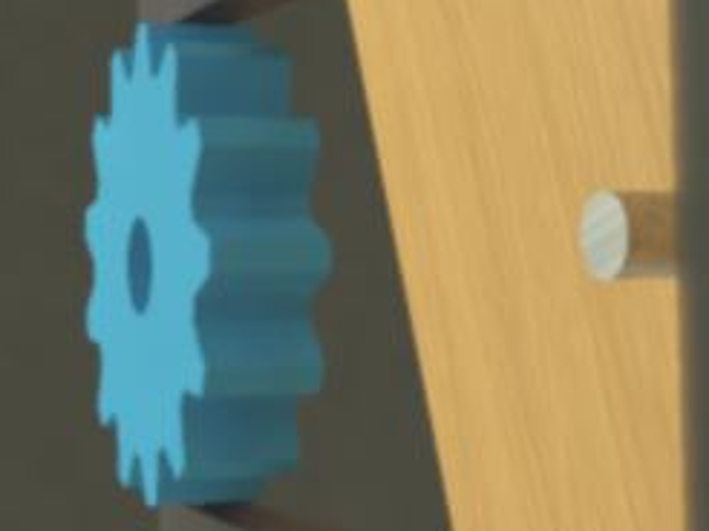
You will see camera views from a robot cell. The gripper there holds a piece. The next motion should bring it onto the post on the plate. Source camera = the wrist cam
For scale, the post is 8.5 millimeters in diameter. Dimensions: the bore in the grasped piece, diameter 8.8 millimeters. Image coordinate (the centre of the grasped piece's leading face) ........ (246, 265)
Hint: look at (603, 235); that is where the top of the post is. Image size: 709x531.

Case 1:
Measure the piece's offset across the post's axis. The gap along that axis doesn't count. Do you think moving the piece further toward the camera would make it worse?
No
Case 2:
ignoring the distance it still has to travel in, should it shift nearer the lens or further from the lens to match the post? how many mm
nearer the lens, 0.9 mm
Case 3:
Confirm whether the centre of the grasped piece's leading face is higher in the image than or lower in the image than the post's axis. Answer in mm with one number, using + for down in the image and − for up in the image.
1.9
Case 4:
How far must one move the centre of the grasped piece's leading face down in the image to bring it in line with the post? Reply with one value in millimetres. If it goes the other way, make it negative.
-1.9
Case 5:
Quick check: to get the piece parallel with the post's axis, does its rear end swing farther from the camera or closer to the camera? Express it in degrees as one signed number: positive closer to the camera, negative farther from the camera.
1
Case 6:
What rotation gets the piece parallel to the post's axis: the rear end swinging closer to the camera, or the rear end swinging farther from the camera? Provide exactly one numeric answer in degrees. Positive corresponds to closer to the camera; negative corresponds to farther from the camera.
1
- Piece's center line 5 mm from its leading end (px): (193, 265)
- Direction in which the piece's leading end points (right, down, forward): [0.96, -0.02, 0.29]
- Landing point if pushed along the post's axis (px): (598, 255)
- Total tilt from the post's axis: 1°
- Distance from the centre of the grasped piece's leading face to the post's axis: 2.1 mm
